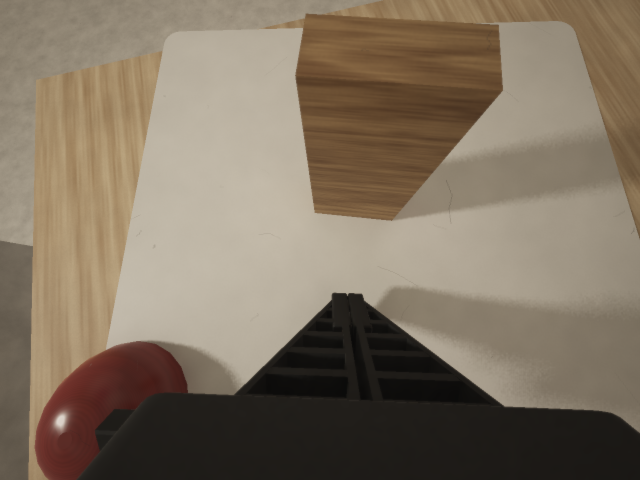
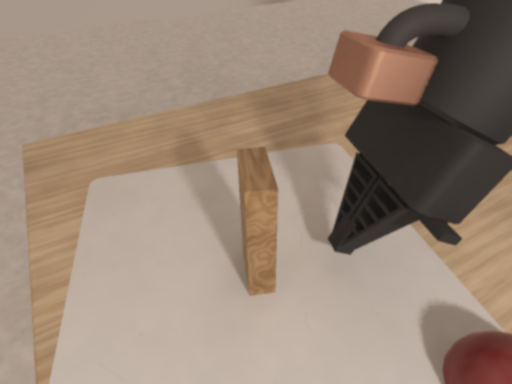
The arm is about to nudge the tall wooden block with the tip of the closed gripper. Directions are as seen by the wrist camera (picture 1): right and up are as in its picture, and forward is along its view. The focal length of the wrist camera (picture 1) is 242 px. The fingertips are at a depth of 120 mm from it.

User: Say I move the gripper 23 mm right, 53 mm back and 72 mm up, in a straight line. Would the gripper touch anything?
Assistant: Yes

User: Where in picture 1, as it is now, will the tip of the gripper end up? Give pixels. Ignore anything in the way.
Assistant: (451, 101)

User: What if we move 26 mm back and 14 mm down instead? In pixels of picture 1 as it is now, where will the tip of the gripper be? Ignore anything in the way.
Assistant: (353, 361)
